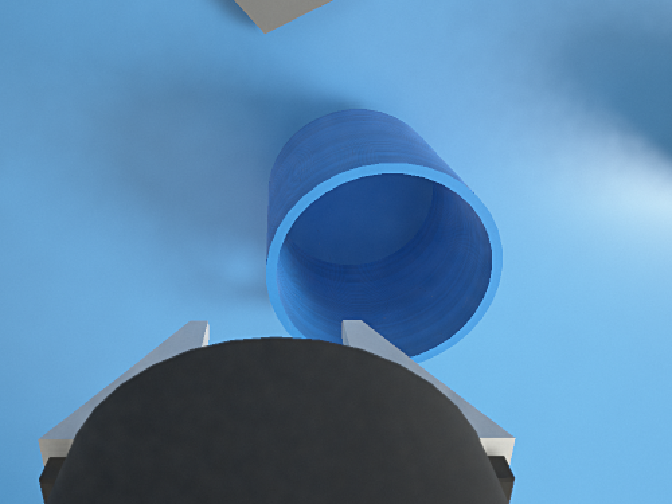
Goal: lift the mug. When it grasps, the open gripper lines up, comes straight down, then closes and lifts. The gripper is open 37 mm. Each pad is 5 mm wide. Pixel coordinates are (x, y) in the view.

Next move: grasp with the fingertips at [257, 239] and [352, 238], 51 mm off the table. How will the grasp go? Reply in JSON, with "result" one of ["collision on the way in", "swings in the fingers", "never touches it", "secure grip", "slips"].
{"result": "secure grip"}
